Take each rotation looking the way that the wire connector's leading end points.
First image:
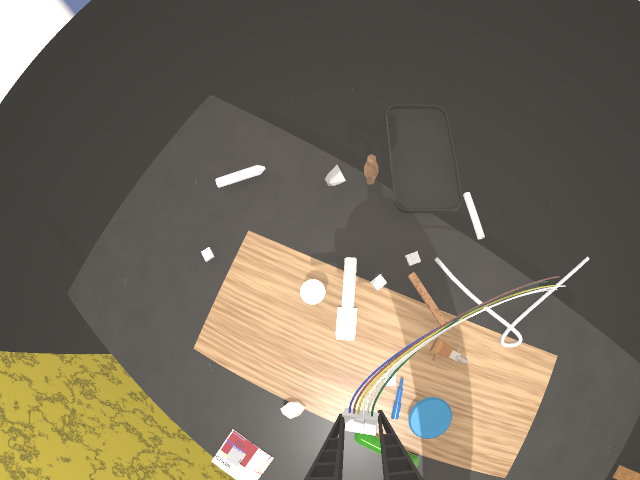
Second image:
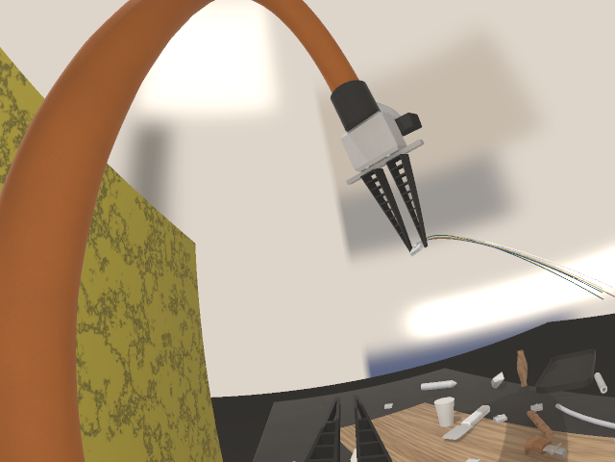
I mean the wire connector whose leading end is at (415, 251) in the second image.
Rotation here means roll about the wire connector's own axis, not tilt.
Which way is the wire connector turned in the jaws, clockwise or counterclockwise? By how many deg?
Clockwise, 16°
